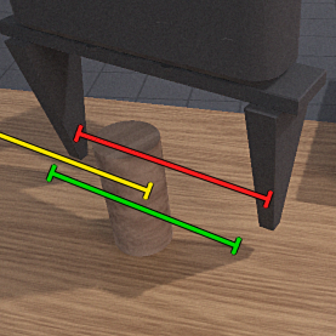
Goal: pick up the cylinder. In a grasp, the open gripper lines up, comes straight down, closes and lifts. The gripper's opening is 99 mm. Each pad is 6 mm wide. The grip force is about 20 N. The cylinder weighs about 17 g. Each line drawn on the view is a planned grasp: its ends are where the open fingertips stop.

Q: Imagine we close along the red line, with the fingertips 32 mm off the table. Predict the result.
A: A finger catches its edge, and pushes it aside.
